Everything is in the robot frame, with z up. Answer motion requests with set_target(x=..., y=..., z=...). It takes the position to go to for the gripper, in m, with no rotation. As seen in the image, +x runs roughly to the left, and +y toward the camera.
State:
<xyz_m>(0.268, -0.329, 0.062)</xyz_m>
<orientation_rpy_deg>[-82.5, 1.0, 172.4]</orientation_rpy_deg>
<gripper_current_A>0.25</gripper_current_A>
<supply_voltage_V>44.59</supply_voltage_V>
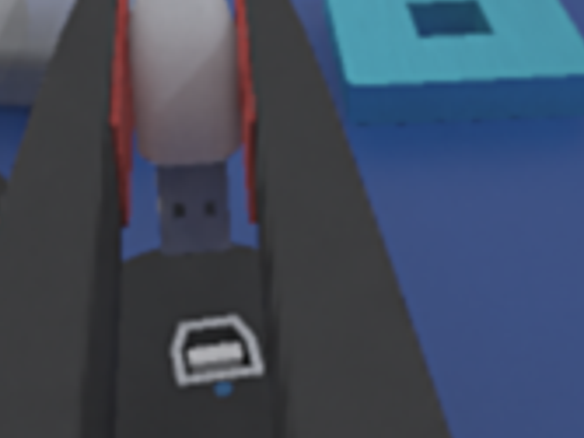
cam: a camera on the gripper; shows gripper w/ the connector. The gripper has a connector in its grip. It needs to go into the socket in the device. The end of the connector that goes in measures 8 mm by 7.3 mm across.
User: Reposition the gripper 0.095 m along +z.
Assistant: set_target(x=0.268, y=-0.329, z=0.157)

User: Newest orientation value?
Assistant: [-82.5, 1.0, 172.4]

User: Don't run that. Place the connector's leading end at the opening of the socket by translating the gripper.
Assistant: set_target(x=0.266, y=-0.330, z=0.043)
